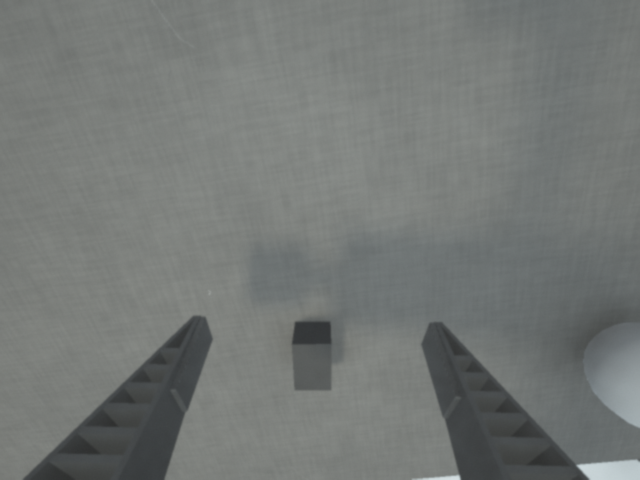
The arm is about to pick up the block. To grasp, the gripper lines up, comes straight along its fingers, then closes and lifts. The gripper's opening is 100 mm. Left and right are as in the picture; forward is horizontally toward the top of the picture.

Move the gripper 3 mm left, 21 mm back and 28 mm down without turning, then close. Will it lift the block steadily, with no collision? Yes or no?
Yes

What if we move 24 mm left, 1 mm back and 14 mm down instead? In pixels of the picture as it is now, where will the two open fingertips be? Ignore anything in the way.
[173, 311] and [368, 316]
